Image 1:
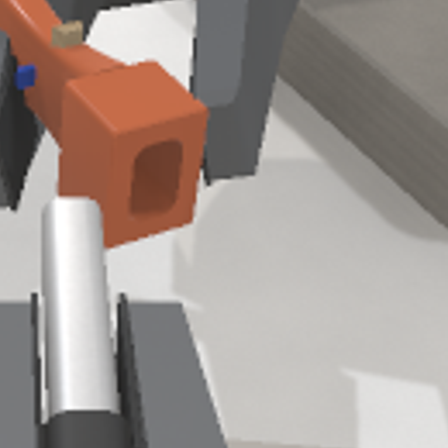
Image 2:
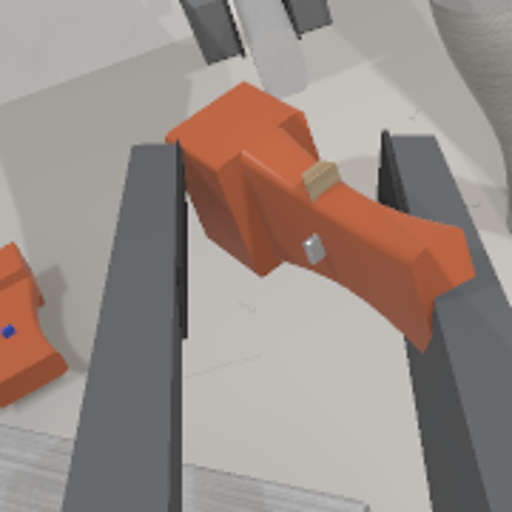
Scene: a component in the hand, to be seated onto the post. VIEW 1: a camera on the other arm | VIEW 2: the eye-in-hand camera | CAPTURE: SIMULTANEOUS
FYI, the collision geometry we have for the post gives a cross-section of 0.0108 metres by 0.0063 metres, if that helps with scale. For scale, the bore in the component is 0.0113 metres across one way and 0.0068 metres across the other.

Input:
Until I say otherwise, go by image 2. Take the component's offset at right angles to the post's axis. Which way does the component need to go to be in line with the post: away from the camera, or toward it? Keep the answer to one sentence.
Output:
It needs to go toward the camera.

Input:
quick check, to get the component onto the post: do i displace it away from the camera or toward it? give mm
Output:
toward the camera, 2.4 mm

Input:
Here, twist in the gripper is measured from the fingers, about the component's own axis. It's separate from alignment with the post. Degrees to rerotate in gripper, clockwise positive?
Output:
+20°

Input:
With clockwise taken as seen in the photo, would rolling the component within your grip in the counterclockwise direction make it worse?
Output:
Yes

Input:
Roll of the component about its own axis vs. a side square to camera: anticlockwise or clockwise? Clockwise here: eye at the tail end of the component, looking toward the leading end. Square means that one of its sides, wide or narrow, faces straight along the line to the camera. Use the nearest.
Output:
Clockwise

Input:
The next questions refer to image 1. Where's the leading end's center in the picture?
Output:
(155, 181)

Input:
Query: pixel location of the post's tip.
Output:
(70, 237)

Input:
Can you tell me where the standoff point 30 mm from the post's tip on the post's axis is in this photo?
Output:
(60, 89)

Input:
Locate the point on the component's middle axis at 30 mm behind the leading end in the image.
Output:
(37, 58)

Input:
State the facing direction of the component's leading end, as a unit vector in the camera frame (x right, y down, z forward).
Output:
[0.44, 0.56, -0.70]

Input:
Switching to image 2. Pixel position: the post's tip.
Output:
(280, 64)

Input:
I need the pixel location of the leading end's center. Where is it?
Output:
(225, 160)

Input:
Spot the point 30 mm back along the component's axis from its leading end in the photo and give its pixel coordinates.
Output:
(383, 261)

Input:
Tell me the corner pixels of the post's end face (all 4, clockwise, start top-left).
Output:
(247, 39), (292, 23), (312, 88), (268, 103)

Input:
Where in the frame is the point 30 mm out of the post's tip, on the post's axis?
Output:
(332, 198)

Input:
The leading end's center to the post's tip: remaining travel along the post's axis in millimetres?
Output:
13.6 mm

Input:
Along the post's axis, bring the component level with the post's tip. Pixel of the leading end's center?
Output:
(210, 103)

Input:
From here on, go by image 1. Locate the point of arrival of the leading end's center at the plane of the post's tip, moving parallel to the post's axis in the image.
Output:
(166, 253)

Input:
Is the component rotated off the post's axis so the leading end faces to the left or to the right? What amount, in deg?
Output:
Right, 26°

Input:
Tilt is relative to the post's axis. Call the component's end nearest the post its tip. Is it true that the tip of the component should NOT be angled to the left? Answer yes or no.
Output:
no
